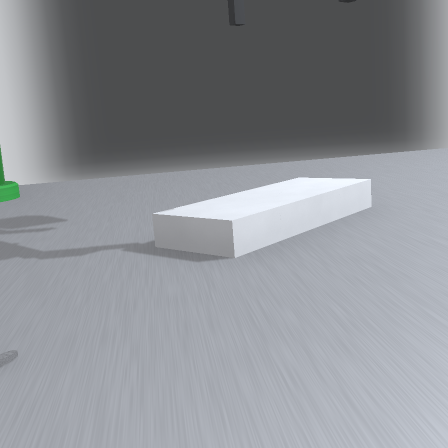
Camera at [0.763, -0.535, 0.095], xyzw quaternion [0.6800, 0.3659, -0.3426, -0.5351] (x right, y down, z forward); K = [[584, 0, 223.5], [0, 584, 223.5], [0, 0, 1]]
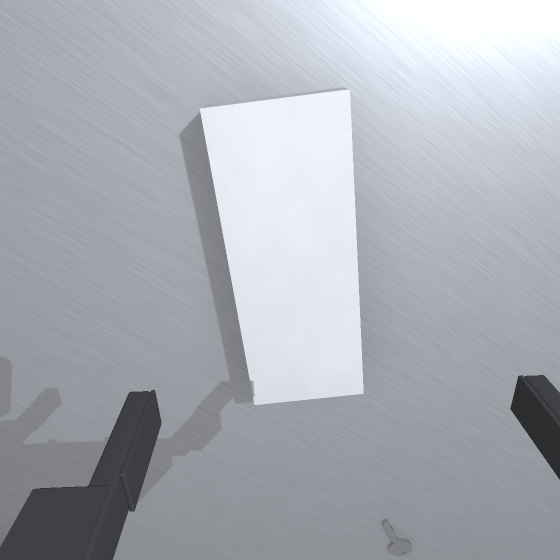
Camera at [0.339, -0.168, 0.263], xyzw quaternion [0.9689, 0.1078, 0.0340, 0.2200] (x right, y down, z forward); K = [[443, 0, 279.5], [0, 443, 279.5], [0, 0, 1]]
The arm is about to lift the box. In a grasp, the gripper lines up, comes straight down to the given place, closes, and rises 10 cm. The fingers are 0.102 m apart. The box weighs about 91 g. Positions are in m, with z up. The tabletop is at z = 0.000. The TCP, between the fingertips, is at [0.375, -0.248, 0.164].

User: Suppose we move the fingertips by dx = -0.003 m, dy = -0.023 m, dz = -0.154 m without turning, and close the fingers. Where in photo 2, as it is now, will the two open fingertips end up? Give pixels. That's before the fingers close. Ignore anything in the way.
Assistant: [206, 262] and [370, 256]

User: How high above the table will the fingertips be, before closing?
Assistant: 0.010 m

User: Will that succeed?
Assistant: Yes.

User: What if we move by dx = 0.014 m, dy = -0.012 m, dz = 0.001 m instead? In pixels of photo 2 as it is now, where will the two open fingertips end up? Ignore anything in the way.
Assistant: [200, 449] and [540, 435]
